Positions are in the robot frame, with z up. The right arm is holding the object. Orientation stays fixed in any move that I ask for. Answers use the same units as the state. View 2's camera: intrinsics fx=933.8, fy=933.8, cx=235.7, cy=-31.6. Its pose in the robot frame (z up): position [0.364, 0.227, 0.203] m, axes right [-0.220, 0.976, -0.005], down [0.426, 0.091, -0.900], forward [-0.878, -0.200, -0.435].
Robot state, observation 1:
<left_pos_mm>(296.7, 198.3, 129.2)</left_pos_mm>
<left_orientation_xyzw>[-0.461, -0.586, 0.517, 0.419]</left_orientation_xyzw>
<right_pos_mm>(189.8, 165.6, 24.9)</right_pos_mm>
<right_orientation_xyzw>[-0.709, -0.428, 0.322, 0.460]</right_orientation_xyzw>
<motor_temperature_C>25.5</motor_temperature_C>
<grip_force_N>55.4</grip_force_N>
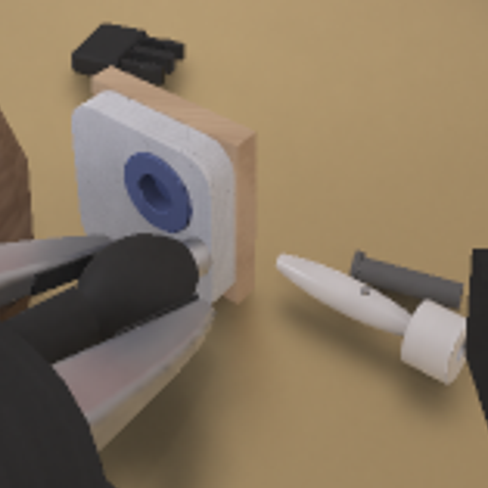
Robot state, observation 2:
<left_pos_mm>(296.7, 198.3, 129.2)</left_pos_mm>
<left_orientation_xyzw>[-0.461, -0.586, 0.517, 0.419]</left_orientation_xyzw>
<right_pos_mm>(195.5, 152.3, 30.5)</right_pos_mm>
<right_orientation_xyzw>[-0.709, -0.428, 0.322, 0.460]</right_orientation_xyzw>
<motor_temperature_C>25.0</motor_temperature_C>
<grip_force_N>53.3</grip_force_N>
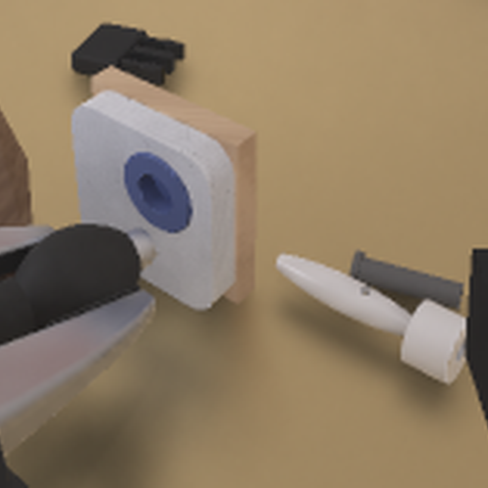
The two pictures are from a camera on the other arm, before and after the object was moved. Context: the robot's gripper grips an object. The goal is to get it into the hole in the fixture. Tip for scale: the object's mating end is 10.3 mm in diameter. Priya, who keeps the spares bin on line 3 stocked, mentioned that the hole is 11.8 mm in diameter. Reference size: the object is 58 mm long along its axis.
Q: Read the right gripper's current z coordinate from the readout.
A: 30.5

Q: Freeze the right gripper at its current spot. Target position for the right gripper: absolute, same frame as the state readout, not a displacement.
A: (195.5, 152.3, 30.5)
